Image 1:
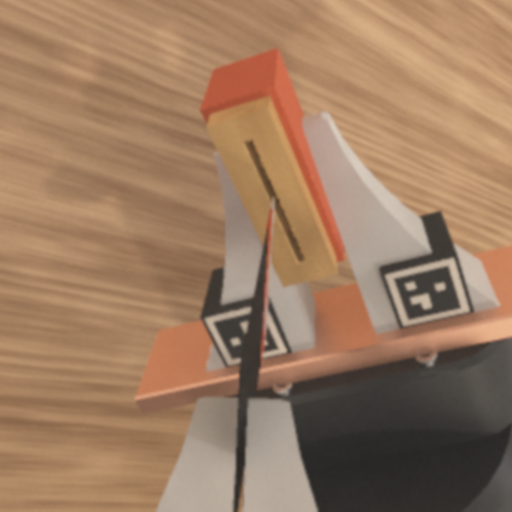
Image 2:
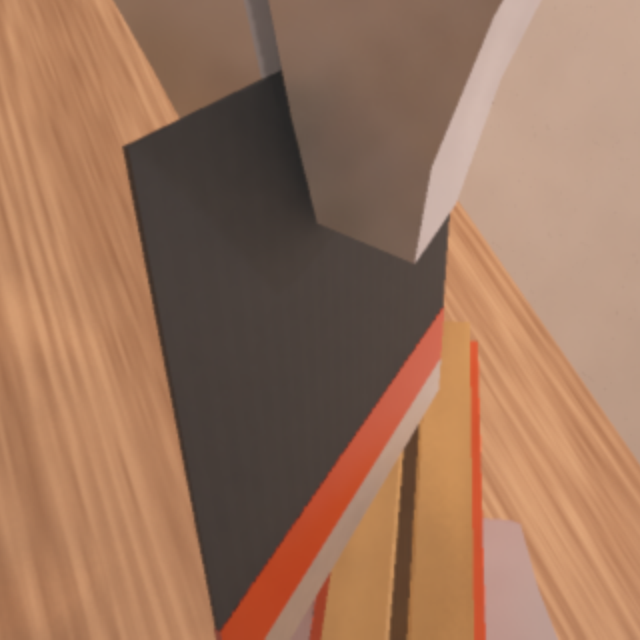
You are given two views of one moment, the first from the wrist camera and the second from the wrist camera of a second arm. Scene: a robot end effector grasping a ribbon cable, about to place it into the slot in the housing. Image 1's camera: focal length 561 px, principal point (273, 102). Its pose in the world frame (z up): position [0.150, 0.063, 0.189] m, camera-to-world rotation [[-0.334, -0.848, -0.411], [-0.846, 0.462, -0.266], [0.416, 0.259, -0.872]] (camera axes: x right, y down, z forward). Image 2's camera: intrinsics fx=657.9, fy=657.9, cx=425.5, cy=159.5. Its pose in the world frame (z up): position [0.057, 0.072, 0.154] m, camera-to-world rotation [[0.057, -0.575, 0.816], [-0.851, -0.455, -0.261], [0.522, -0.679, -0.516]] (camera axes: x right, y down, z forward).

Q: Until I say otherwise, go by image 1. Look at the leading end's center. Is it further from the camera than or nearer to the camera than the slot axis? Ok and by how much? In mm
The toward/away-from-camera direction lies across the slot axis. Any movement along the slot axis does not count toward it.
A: 8 mm further
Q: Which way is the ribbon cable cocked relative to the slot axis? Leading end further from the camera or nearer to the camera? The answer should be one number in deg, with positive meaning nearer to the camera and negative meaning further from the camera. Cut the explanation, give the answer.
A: -7
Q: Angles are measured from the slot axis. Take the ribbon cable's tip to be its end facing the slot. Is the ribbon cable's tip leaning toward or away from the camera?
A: It's leaning away from the camera.
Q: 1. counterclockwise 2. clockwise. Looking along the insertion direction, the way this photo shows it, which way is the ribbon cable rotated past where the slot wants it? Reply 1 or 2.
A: 2
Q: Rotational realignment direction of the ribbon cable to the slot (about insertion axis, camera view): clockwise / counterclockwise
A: counterclockwise
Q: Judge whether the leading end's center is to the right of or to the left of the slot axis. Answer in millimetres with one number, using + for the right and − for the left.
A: -1
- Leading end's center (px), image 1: (269, 266)
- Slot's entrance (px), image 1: (276, 205)
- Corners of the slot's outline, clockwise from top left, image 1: (244, 143), (251, 140), (305, 261), (298, 263)
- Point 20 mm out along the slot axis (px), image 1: (272, 283)
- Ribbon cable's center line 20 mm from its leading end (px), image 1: (255, 347)
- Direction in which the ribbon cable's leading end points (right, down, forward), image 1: [0.10, -0.34, 0.94]
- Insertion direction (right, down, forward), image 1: [0.04, -0.45, 0.89]
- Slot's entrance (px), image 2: (408, 487)
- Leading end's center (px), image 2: (359, 517)
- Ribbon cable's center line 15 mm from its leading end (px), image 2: (357, 373)
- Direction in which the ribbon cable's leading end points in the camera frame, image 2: [-0.04, 0.88, 0.46]
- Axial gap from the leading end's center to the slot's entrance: 8 mm
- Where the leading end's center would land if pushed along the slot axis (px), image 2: (359, 565)
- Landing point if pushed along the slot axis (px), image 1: (271, 237)
